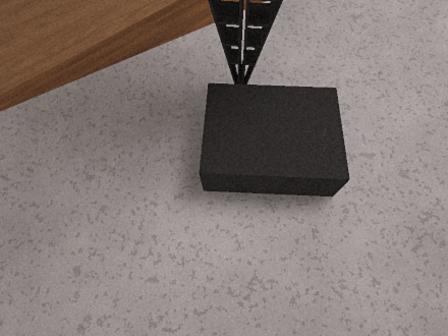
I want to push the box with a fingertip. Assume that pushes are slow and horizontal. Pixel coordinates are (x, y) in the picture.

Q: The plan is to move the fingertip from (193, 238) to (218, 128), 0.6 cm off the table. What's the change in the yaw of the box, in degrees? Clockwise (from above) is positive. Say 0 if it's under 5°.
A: 42

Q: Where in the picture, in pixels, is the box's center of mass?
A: (269, 139)
